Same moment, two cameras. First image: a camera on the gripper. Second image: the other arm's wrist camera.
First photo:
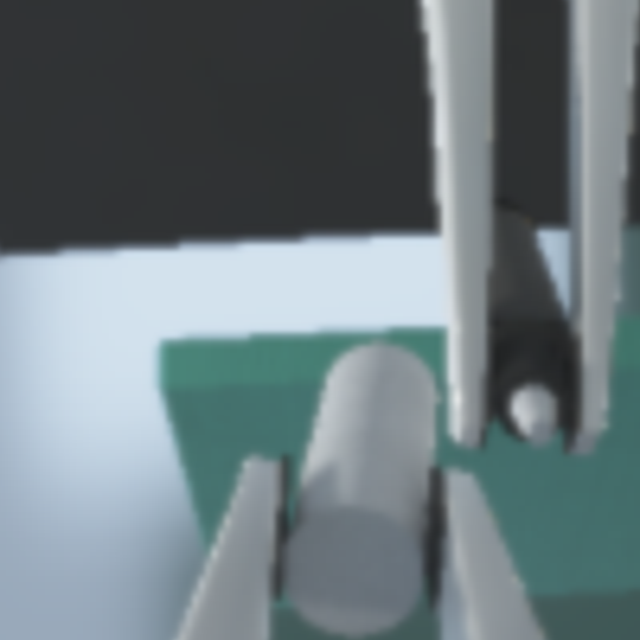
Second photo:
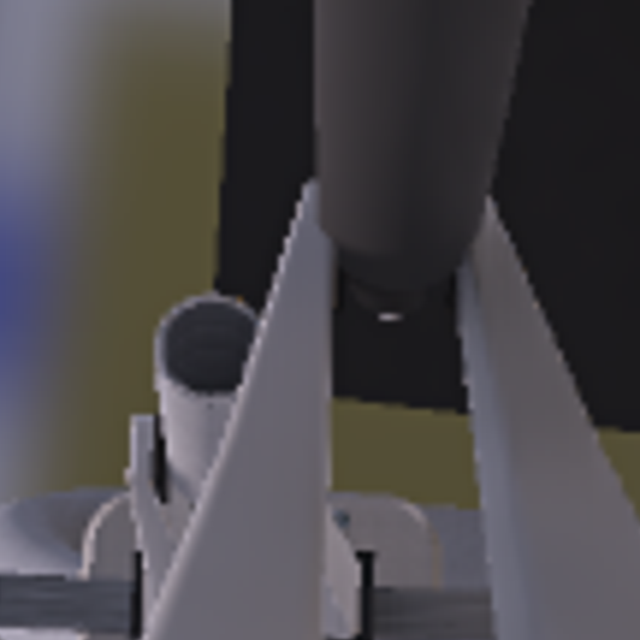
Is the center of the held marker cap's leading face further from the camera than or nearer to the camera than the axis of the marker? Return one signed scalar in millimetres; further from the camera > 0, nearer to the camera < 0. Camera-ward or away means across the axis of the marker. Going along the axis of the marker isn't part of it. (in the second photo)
-3.4
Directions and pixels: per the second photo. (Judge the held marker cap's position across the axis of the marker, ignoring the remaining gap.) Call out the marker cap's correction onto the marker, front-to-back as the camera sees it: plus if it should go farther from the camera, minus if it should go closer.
+3.4 mm
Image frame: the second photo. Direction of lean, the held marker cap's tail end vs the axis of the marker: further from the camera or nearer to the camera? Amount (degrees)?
Further, 0.9 degrees
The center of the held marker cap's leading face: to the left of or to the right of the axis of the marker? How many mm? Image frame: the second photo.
Left, 21.3 mm
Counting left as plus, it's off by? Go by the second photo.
21.3 mm
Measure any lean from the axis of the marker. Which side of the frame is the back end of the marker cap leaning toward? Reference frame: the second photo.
Left
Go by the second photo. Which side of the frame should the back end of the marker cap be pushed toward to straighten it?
Right
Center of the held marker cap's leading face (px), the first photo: (381, 395)
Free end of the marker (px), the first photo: (539, 432)
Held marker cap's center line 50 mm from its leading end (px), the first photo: (353, 565)
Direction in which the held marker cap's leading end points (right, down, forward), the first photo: [0.12, -0.33, 0.94]
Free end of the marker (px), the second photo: (389, 305)
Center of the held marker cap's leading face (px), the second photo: (212, 347)
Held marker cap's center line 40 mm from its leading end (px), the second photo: (214, 440)
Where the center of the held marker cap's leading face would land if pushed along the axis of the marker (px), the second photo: (210, 337)
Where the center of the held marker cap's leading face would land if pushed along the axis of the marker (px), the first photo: (381, 386)
